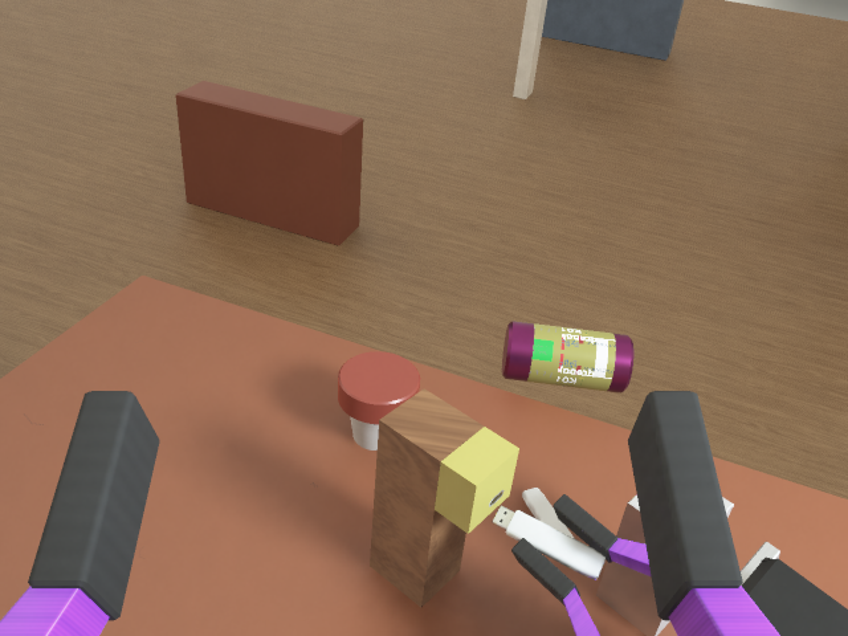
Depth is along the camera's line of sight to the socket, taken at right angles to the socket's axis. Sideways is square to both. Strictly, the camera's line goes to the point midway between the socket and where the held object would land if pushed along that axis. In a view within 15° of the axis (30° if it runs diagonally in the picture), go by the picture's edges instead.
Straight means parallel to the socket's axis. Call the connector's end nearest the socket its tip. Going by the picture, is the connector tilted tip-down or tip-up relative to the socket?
tip-down

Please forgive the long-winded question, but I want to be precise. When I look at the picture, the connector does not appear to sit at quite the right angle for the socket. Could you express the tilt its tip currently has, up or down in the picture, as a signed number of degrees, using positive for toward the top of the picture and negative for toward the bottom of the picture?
-7°

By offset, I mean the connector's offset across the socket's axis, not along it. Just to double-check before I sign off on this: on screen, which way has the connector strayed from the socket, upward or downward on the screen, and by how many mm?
Downward, 5.3 mm

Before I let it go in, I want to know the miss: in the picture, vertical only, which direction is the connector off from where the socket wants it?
Down

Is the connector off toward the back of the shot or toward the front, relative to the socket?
Toward the back

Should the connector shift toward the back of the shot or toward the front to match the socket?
Toward the front

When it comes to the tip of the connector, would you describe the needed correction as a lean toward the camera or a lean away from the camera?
Away

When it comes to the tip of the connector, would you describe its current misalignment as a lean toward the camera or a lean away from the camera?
Toward

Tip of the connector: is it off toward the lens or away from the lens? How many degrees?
Toward the lens, 6°
